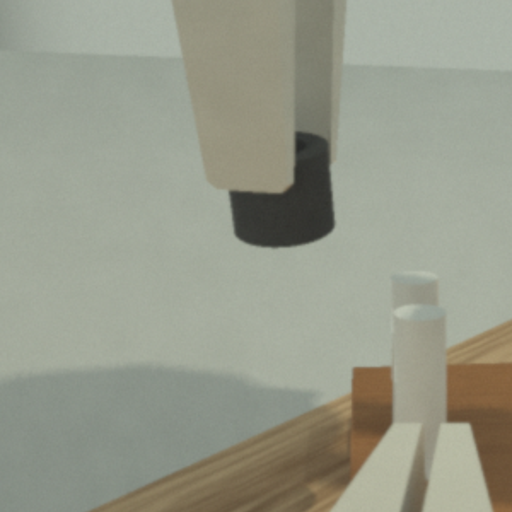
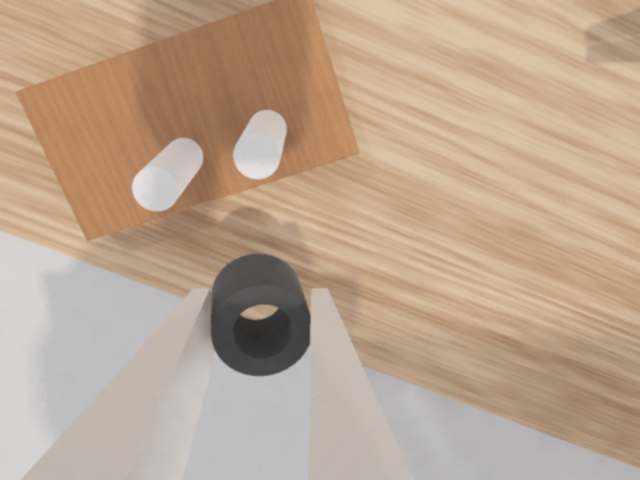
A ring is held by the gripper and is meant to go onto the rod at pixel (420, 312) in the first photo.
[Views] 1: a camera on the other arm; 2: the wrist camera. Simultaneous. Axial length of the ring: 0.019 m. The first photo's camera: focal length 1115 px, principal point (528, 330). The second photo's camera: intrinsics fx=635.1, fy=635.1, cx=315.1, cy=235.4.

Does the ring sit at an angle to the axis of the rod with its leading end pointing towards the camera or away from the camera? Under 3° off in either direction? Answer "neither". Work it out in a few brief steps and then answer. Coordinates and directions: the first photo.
If it were straight, the ring would be seen about 76° from end-on
It's seen about 68° from end-on
Its tail end leans 76 - 68 = 8° towards the camera, so its leading end points away from the camera
Answer: Away
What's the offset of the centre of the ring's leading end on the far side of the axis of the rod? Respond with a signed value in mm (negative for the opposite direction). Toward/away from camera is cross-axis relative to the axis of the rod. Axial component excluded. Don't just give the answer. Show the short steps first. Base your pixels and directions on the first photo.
The first photo: leading end at (285, 228), rod at (420, 312)
The second photo: leading end at (256, 295), rod at (256, 156)
Let g be the gap along the axis, d the offset away from the first photo's camera, and s the offset to the right in the first photo
s ≈ -29.3 mm
In the first photo it looks 18.9 mm out along the axis: 0.95 g + 0.31 d + 0.02 s = 18.9
In the second photo it looks 12.5 mm across the axis (right is positive): -0.74 d - 0.67 s = 12.5
Solving: g = 17.4 mm, d = 9.6 mm
Answer: 9.6
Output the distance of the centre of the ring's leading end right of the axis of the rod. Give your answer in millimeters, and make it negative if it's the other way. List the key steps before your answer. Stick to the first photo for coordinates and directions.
Leading end at (285, 228), rod at (420, 312)
Gap along the axis ≈ 17.4 mm
Pushed straight on, it lands at (288, 302)
Its miss has a component of 130.9 px left
Scale that way ≈ 4.46 px/mm
Offset = 130.9 / 4.46 = 29.3 mm
Answer: -29.3
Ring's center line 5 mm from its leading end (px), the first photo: (282, 207)
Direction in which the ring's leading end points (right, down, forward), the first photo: [0.00, 0.89, 0.46]
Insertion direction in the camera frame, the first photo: [-0.02, 0.95, 0.32]
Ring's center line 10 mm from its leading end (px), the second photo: (259, 313)
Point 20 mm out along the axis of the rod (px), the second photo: (248, 175)
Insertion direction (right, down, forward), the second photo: [0.00, -0.34, 0.94]
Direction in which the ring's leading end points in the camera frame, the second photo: [-0.15, -0.33, 0.93]
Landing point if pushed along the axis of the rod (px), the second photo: (262, 268)
